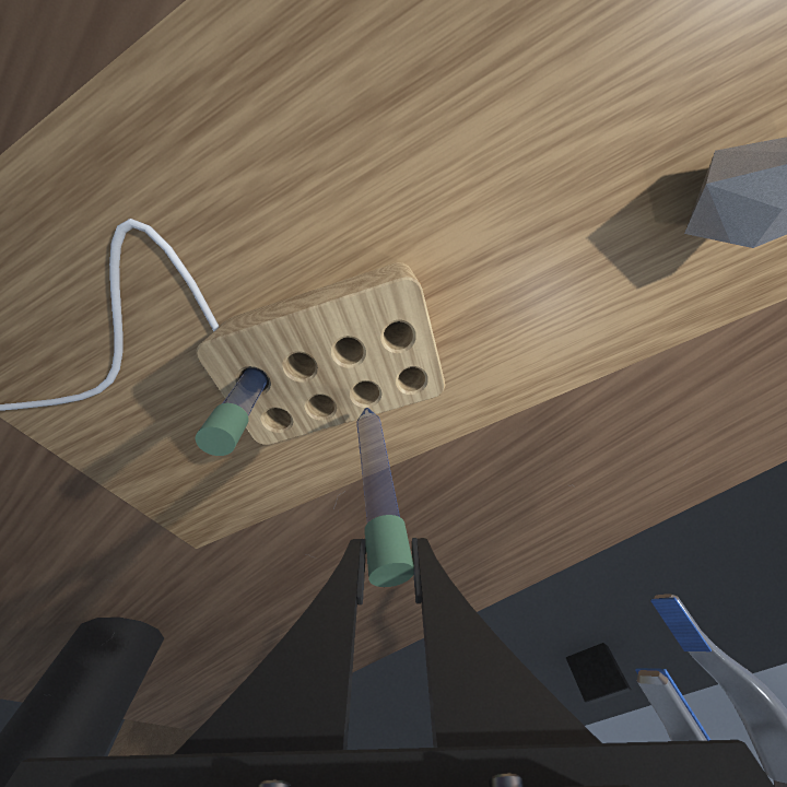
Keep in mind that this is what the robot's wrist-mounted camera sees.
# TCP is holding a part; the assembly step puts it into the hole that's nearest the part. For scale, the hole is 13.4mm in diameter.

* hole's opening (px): (365, 394)
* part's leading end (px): (366, 409)
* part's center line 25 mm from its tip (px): (372, 445)
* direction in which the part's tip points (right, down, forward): [-0.16, -0.56, 0.81]
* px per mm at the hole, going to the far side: 1.7
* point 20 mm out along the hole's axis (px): (365, 418)
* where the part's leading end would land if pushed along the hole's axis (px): (366, 402)
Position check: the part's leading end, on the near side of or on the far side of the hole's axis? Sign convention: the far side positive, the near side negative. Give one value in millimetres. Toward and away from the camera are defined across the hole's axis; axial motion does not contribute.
+4.8
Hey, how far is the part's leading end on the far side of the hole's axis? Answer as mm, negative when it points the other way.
+4.8
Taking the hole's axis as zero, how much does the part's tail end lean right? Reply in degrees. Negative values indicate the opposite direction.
+5
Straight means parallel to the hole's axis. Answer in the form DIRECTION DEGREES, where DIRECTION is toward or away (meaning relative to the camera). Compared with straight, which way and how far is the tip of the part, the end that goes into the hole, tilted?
toward 3
